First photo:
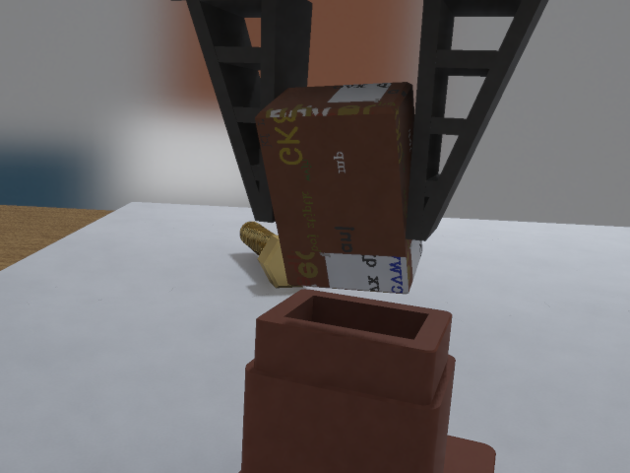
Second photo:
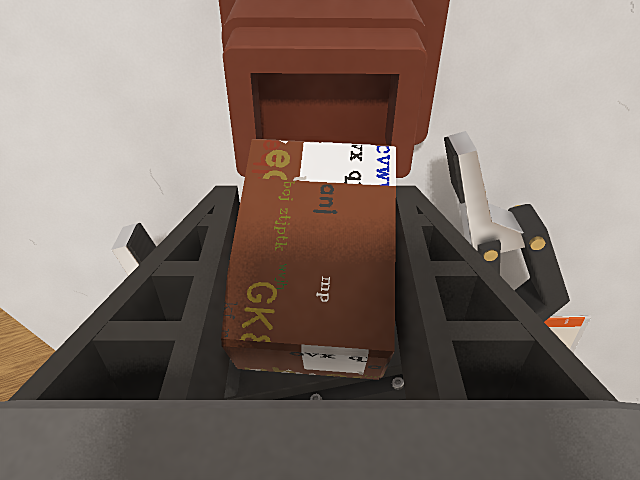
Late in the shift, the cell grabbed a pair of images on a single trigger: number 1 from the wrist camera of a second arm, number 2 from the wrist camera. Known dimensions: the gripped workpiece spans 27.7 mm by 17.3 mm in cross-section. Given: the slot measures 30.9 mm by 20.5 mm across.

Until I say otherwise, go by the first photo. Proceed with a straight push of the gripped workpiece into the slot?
Not yet. Swing the gripped workpiece's back end 10° right and 20° farther from the camera, pivoting on its leading end. Shift the gripped workpiece 1.2 mm right and 4.4 mm farther from the camera. Then slide it straight in.
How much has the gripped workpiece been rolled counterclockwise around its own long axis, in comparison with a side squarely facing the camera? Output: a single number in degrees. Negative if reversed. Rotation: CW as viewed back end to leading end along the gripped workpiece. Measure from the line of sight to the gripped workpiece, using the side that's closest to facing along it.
-19
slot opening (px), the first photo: (358, 315)
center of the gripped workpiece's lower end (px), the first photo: (356, 270)
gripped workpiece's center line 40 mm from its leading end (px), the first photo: (335, 102)
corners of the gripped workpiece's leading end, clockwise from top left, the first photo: (315, 250), (418, 255), (405, 294), (293, 285)
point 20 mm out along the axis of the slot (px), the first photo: (364, 234)
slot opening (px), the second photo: (324, 119)
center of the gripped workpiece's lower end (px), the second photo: (324, 166)
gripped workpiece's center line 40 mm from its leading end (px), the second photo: (306, 357)
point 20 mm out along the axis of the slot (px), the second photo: (325, 167)
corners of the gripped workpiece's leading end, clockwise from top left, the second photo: (257, 138), (390, 145), (382, 190), (266, 183)
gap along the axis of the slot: 12.2 mm
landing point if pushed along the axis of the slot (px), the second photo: (323, 137)
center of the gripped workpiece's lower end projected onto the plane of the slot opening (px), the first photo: (353, 320)
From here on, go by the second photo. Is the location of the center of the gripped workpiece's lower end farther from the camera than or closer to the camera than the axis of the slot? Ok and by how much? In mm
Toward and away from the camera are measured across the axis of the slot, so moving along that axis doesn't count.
farther, 4.5 mm
